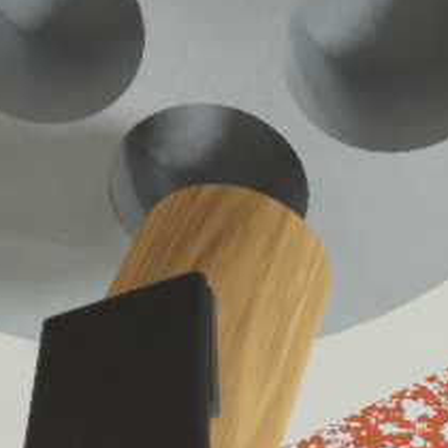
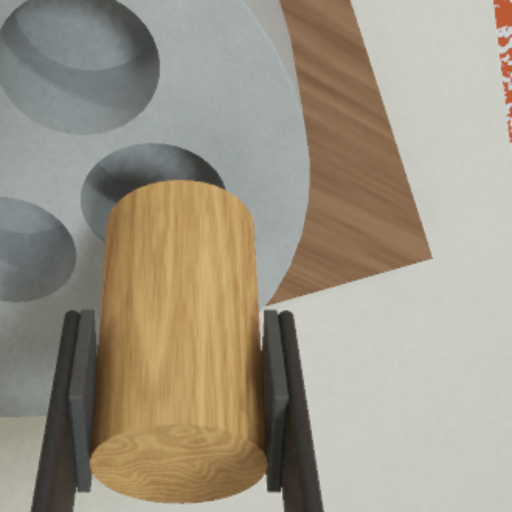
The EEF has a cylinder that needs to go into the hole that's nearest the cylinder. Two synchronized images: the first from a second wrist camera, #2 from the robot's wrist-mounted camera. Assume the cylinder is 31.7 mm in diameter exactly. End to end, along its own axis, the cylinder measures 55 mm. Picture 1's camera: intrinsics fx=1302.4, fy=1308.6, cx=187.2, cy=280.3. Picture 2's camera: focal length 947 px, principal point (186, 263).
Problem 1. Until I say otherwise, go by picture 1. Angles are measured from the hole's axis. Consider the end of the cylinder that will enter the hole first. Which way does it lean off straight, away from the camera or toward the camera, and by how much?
Toward the camera, 4.7°
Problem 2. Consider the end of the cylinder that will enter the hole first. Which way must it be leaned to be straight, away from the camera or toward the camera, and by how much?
Away from the camera, 4.7°
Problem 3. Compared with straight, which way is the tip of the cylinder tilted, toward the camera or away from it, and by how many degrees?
Toward the camera, 4.7°
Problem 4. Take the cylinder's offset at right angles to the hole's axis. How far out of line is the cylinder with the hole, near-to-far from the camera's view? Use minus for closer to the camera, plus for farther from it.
+3.5 mm
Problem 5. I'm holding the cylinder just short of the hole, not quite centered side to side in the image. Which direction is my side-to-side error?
Rightward.
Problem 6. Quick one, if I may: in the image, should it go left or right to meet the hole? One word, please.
left
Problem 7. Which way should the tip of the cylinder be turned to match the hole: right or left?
Left
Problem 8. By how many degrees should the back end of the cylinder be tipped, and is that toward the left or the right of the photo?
8.6°, toward the right.
